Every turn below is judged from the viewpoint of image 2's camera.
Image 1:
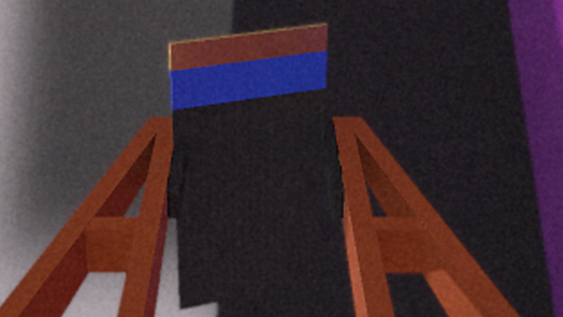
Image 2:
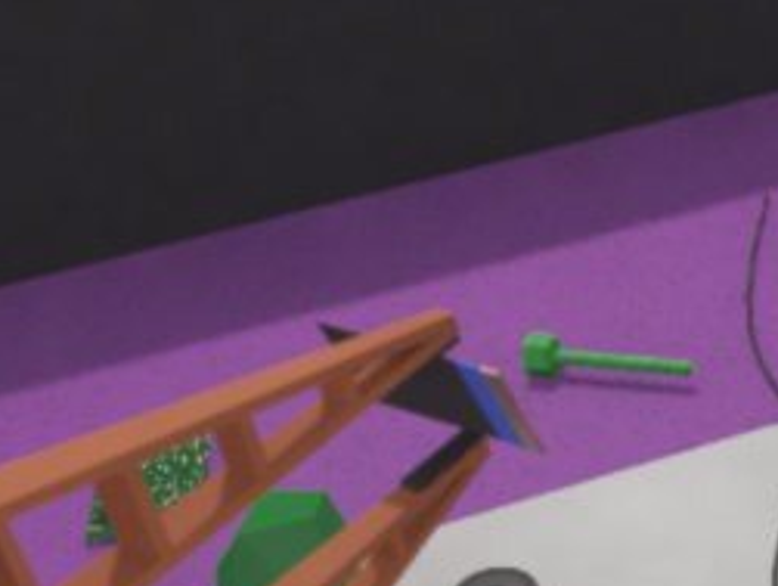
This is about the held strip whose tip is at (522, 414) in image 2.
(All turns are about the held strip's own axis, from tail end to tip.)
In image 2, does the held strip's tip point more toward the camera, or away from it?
Toward
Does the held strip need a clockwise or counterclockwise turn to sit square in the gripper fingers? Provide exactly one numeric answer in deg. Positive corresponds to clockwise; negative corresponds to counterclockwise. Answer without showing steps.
+17
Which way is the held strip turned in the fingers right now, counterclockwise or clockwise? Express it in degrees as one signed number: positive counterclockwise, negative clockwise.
+17
